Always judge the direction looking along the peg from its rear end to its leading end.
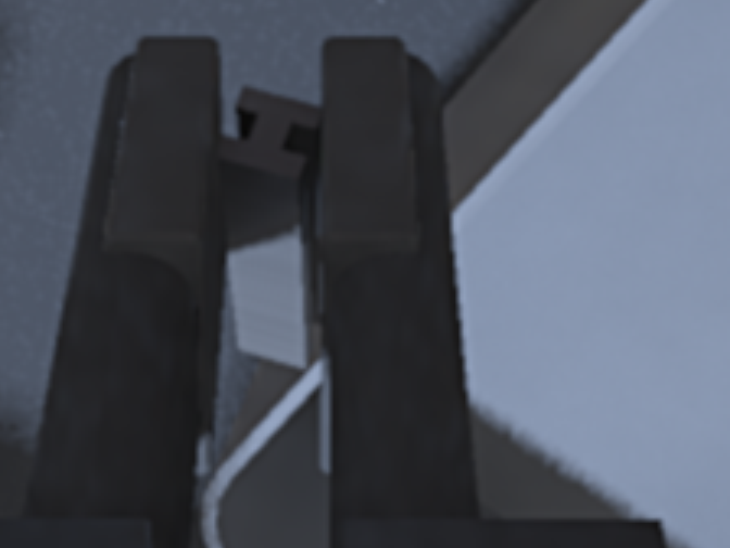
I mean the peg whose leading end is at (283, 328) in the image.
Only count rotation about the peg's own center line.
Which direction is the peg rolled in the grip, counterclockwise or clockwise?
clockwise
